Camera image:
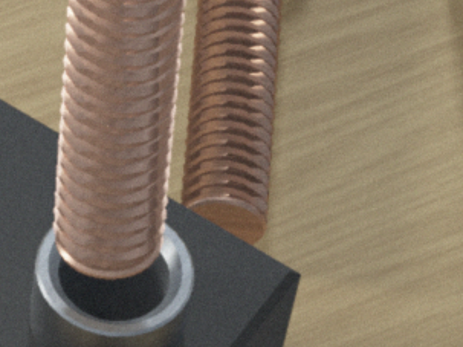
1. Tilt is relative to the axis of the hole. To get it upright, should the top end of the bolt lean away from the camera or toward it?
toward
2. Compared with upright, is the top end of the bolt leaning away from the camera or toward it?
away
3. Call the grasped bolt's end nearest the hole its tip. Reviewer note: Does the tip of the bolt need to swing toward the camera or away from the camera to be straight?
The tip needs to swing 8° away from the camera.
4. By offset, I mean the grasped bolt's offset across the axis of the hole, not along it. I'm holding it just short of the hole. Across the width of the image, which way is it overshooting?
To the left.
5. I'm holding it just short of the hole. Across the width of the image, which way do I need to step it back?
To the right.
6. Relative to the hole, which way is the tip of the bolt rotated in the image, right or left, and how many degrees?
Right, 3 degrees
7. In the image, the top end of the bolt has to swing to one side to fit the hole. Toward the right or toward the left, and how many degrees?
Toward the right, 3°
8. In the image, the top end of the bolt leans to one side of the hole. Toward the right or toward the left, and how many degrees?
Toward the left, 3°
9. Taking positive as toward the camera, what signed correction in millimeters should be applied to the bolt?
-0.7 mm
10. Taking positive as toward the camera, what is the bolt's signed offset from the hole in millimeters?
+0.7 mm
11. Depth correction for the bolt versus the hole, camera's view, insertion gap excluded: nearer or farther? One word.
farther
